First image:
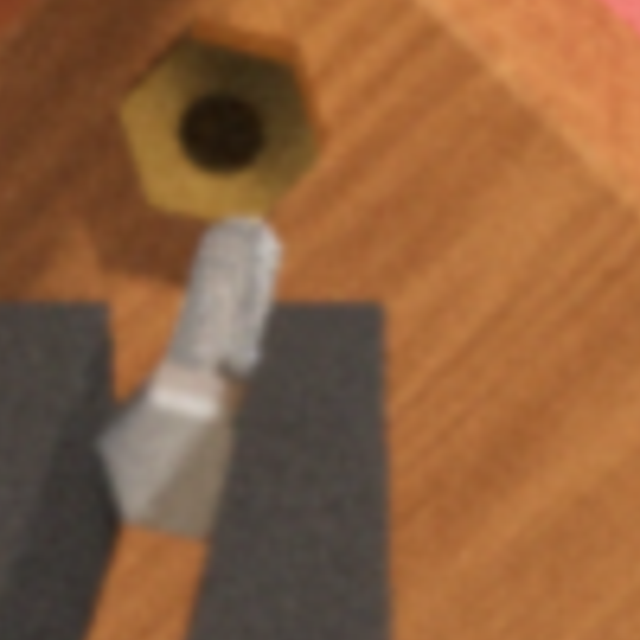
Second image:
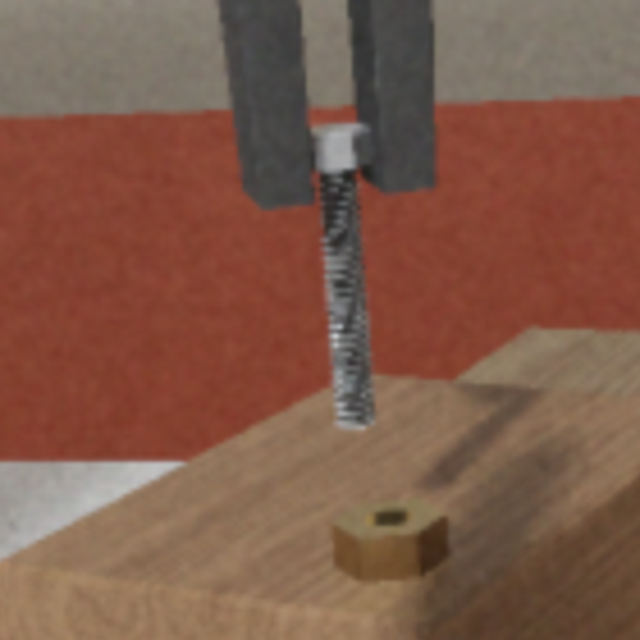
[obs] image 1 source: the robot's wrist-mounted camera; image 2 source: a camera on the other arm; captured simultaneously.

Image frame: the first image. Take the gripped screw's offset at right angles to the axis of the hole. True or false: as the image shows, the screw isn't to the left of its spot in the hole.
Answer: True
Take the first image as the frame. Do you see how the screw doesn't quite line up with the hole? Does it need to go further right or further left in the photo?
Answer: It needs to go further left.
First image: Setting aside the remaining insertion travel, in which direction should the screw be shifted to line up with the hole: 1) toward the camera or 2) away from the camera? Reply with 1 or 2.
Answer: 1
